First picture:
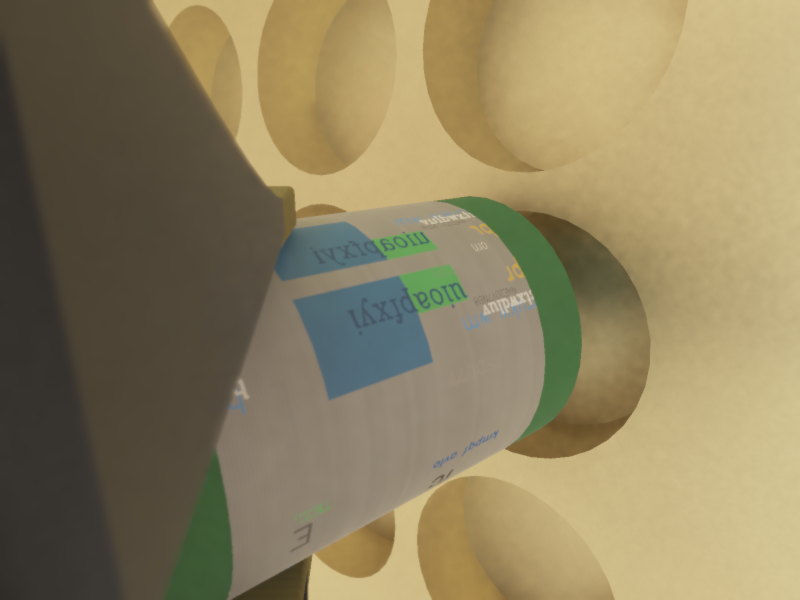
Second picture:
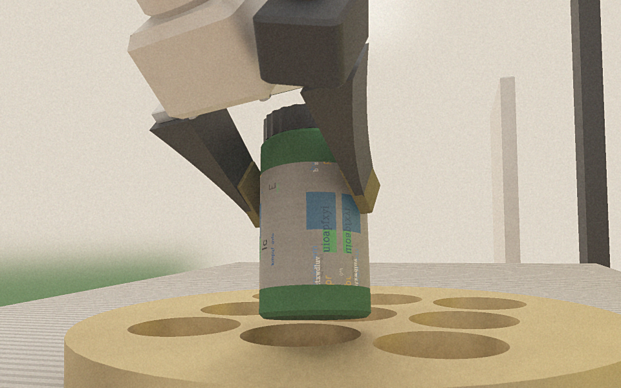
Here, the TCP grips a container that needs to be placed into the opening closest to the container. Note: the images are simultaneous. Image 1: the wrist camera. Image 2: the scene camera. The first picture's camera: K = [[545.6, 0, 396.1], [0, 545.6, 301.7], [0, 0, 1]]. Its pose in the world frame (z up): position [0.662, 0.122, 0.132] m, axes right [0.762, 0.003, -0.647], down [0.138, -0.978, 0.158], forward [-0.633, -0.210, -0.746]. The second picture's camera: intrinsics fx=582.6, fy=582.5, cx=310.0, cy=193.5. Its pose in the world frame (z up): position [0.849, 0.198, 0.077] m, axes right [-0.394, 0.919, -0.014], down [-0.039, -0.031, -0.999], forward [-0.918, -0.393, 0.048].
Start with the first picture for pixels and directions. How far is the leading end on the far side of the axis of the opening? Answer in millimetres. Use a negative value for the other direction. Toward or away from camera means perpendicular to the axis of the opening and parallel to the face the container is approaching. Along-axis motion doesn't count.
+2.4

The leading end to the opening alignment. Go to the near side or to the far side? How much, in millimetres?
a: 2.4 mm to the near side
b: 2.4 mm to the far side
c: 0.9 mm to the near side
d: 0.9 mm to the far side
a

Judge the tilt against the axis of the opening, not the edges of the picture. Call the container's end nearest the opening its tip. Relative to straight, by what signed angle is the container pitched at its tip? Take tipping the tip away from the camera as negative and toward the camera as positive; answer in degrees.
+12°

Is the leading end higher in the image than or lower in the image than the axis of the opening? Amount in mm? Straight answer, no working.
6.8 mm higher

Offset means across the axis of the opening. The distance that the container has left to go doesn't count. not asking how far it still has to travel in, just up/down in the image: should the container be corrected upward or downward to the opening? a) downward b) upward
a

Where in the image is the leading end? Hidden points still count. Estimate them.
(481, 316)

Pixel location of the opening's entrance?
(518, 337)

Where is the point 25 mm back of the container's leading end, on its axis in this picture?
(388, 346)

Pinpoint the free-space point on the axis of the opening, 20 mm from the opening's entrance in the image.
(467, 359)

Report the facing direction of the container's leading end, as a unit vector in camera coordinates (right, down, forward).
[0.78, -0.21, 0.59]

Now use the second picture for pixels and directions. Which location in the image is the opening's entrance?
(300, 333)

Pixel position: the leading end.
(315, 318)

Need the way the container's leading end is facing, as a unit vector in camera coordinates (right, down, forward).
[0.01, 0.97, -0.26]

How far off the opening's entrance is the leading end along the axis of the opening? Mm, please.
6.5 mm

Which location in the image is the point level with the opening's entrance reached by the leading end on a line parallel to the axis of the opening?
(315, 332)

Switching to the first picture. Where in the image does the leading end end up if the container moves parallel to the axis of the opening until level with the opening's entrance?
(497, 311)
